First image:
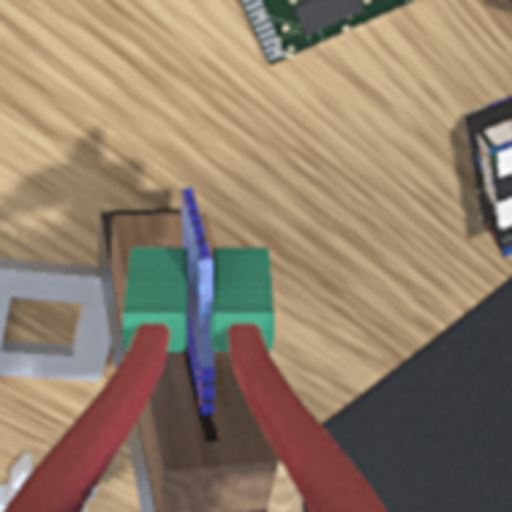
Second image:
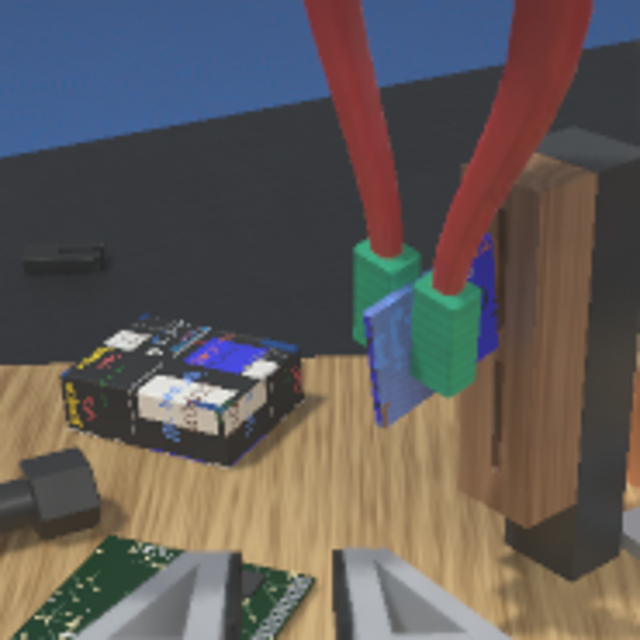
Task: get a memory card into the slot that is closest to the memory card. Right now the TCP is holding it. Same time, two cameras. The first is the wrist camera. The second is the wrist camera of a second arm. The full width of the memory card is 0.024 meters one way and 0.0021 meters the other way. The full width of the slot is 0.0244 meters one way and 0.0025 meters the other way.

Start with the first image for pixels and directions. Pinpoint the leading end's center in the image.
(198, 371)
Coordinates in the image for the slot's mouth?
(199, 390)
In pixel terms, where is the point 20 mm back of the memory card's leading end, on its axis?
(197, 281)
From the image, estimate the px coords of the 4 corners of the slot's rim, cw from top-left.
(181, 343), (194, 342), (219, 440), (205, 442)
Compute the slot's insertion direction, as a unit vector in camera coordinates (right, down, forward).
[-0.11, 0.82, 0.57]
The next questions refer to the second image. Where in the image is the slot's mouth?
(500, 273)
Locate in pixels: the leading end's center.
(491, 291)
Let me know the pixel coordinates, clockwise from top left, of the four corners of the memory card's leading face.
(484, 232), (493, 235), (498, 347), (490, 343)
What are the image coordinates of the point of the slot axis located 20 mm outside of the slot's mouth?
(419, 305)
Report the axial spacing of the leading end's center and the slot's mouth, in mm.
2 mm
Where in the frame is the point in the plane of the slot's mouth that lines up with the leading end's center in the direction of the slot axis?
(499, 288)
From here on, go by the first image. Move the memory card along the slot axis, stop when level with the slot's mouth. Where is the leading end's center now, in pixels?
(197, 378)
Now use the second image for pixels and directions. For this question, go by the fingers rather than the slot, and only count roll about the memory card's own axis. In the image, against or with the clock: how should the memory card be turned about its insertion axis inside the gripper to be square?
with the clock
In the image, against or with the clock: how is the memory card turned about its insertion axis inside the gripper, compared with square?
against the clock
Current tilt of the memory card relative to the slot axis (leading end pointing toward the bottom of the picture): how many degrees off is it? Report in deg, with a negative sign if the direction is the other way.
-10
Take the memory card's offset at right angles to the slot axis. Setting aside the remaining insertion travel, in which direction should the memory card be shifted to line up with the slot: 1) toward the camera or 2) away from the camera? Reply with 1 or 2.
1
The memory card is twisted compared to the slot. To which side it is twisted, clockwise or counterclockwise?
Clockwise
